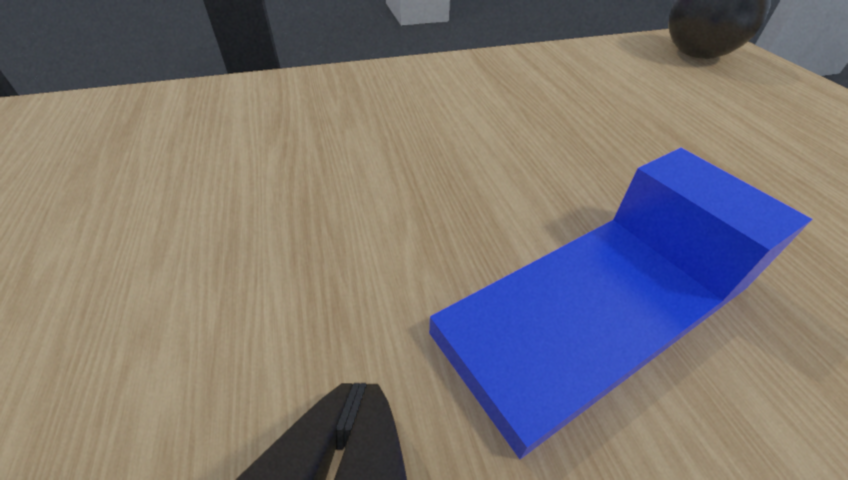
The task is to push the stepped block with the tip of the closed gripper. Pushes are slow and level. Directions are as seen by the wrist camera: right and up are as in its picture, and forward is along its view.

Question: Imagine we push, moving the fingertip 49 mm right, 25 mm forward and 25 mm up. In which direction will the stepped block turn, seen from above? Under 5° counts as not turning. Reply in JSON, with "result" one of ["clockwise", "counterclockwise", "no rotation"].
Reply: {"result": "clockwise"}
